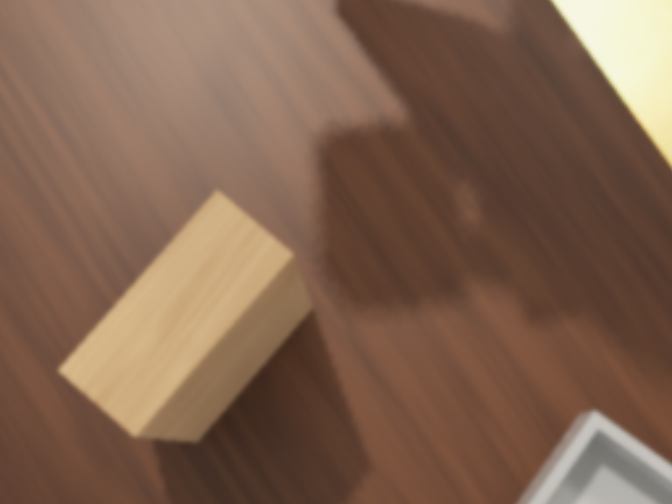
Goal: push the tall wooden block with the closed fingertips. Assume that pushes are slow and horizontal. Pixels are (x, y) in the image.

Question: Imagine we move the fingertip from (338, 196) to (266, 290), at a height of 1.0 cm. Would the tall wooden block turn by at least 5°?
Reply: No
